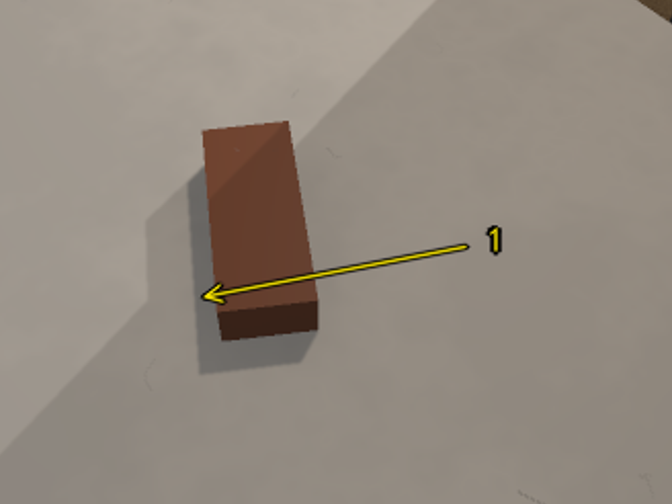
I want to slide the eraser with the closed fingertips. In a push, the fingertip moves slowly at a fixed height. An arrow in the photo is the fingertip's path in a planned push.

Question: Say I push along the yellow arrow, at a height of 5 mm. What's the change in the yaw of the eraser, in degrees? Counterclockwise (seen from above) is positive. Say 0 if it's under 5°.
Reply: -54

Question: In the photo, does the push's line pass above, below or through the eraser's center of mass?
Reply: Below it
